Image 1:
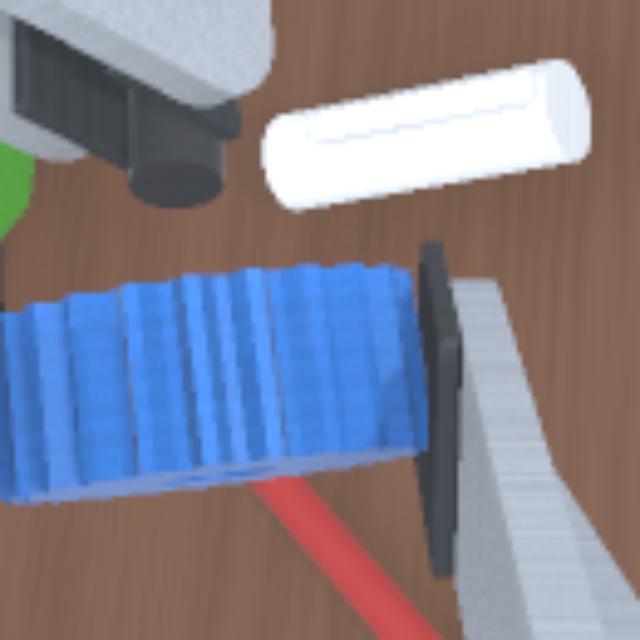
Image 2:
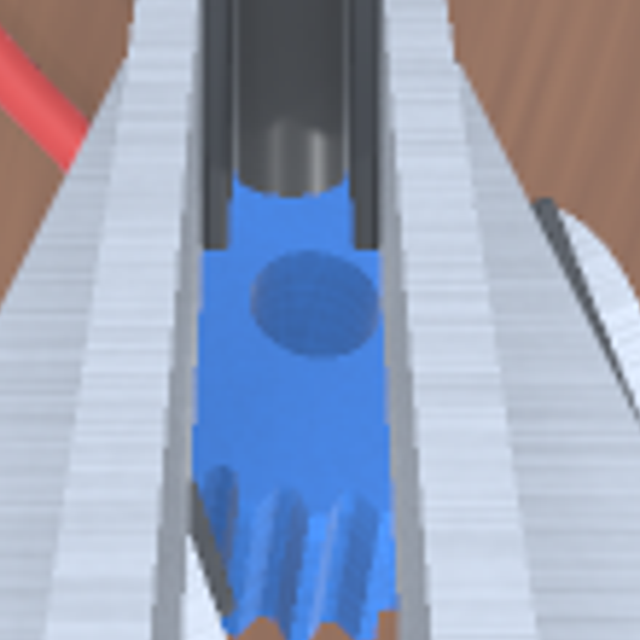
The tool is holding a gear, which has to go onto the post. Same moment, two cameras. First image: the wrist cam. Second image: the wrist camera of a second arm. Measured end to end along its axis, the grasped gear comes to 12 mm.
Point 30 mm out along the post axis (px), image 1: (169, 601)
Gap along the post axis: 9.2 mm
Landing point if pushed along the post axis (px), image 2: (315, 162)
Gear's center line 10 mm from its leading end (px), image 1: (217, 450)
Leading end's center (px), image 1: (200, 301)
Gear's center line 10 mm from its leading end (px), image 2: (298, 414)
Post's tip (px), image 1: (176, 185)
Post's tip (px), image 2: (290, 170)
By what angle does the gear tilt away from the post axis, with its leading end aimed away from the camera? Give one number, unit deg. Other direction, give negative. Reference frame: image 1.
-20
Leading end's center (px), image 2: (315, 303)
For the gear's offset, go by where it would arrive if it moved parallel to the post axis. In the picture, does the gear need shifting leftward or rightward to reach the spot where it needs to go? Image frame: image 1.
It needs shifting leftward.
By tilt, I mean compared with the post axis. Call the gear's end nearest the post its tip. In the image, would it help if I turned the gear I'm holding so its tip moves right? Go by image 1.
Yes
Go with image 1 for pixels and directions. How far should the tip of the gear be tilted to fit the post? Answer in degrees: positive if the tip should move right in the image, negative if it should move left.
+7°
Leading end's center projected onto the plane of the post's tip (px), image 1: (201, 185)
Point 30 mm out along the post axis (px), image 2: (290, 627)
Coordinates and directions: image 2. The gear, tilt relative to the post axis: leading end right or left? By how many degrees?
Right, 6°
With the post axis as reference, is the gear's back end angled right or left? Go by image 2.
Left
